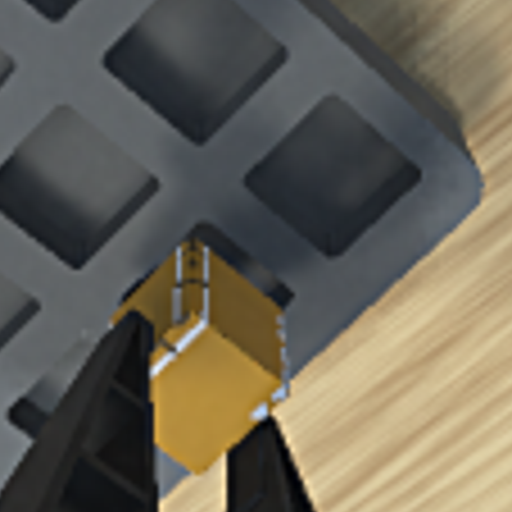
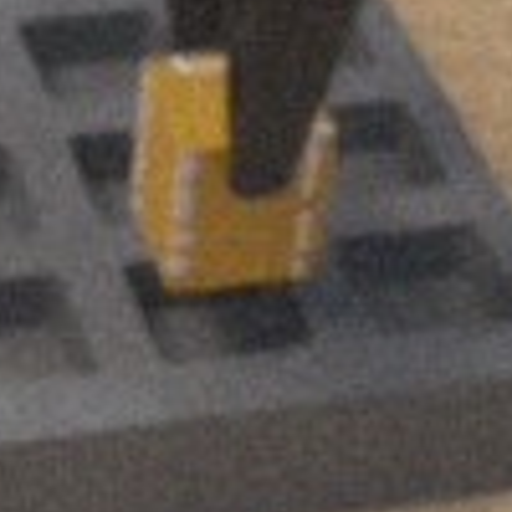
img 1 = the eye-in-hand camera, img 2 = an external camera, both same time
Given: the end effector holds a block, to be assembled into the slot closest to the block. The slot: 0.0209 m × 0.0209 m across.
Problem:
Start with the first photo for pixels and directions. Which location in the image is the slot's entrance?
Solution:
[207, 299]

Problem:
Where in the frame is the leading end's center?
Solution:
[196, 315]

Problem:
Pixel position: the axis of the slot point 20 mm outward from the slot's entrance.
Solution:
[206, 367]

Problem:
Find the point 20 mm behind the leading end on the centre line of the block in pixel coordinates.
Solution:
[194, 388]

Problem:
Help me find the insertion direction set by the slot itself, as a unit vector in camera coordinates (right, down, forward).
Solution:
[-0.05, -0.37, 0.93]

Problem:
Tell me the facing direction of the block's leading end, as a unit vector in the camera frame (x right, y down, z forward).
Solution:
[-0.05, -0.37, 0.93]

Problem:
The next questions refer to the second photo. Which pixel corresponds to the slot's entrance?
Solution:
[217, 304]

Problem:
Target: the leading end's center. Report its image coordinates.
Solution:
[221, 236]

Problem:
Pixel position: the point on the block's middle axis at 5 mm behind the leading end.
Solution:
[225, 205]

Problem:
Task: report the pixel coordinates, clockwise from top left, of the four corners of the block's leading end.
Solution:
[128, 199], [271, 183], [317, 274], [169, 292]

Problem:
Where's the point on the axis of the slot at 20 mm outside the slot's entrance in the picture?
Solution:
[231, 179]

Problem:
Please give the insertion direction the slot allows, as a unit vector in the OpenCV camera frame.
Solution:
[-0.04, 0.74, 0.68]

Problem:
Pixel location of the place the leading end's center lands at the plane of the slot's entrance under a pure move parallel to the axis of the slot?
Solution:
[215, 290]

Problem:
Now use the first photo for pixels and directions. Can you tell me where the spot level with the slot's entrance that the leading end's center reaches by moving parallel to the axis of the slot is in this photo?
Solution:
[197, 286]

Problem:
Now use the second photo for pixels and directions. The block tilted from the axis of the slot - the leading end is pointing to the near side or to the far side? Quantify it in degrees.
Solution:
0°

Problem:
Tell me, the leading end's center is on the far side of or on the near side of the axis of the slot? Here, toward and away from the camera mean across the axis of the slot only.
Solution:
far side

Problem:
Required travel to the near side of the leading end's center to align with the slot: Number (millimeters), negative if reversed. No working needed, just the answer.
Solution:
2.8

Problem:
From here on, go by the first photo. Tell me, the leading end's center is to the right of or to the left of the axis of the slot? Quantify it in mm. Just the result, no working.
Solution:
left, 1.7 mm
